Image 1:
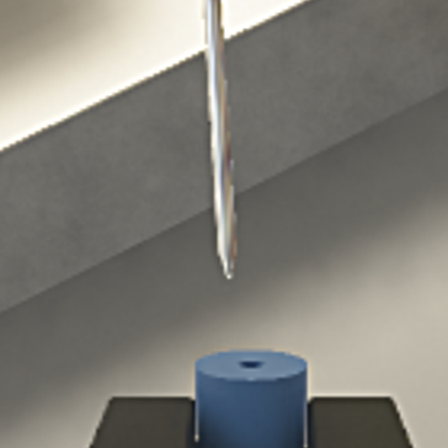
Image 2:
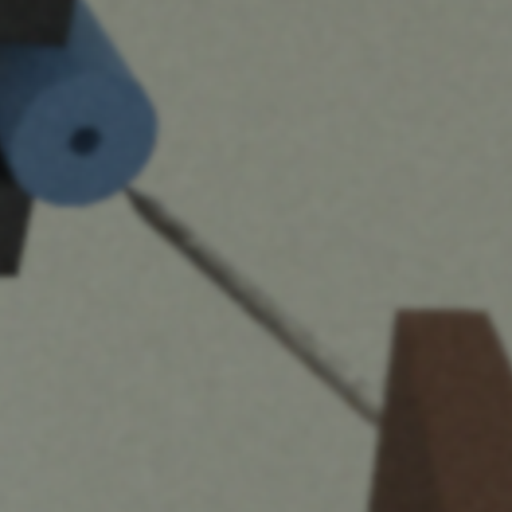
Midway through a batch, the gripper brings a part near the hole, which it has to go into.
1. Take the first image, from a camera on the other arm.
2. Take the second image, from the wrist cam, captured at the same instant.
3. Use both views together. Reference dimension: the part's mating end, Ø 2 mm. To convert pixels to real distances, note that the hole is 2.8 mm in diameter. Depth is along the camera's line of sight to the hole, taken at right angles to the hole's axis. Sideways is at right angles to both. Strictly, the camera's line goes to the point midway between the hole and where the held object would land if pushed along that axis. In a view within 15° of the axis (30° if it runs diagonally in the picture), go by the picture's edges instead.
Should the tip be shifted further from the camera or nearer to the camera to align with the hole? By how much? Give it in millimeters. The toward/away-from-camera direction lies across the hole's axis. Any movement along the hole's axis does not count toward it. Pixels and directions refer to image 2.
Further, 2.4 mm
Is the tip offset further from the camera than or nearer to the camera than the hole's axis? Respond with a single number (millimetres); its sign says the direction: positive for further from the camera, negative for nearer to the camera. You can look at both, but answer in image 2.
-2.4
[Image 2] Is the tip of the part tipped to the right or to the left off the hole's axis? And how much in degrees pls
Left, 15 degrees
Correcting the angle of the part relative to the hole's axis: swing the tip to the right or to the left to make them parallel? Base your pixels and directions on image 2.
Right
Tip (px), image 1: (229, 279)
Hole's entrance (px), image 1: (251, 364)
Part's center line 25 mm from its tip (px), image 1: (214, 43)
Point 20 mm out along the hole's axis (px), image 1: (251, 183)
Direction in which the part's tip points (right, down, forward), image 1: [0.06, 0.99, 0.12]
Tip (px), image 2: (123, 186)
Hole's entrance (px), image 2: (85, 141)
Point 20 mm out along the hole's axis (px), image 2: (175, 300)
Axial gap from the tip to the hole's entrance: 9.8 mm
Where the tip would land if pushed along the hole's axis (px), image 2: (82, 115)
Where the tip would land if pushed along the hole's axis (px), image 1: (229, 365)
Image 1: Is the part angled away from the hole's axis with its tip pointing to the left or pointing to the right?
Right
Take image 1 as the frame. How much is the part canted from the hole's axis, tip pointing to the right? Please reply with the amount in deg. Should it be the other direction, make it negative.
3
